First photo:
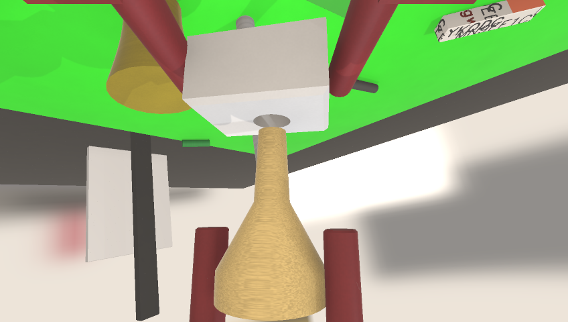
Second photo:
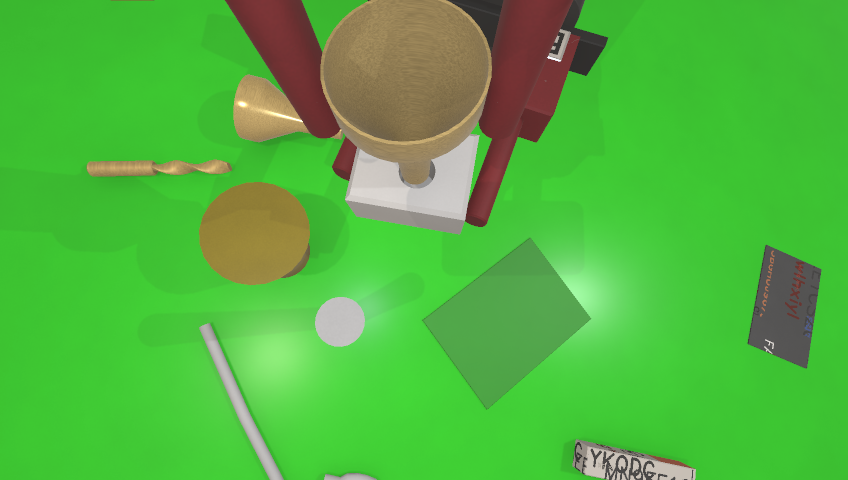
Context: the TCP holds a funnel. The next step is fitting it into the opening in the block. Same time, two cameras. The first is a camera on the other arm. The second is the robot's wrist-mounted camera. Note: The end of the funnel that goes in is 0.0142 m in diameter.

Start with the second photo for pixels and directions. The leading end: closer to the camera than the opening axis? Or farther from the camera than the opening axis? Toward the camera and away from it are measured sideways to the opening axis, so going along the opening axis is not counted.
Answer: Closer
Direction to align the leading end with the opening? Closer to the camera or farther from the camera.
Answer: Farther
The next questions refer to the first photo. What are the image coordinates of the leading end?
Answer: (272, 131)
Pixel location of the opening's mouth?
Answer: (271, 121)
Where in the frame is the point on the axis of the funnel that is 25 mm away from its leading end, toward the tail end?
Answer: (271, 191)
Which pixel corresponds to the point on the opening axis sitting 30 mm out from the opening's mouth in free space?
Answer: (271, 194)
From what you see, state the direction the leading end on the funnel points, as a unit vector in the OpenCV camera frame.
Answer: [0.00, -0.98, 0.20]
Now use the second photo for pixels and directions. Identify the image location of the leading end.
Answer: (415, 171)
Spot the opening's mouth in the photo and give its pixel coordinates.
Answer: (417, 171)
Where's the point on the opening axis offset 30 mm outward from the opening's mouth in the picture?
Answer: (414, 135)
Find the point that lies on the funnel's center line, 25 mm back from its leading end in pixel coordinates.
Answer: (412, 142)
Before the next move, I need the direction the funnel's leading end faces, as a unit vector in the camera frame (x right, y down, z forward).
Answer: [0.03, 0.20, 0.98]
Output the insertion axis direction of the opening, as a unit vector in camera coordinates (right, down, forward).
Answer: [0.03, 0.20, 0.98]
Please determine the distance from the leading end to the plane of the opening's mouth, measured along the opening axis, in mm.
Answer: 4
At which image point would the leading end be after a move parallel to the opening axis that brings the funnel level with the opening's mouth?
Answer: (415, 174)
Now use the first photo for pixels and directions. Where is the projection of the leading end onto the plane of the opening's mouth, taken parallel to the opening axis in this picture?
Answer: (272, 123)
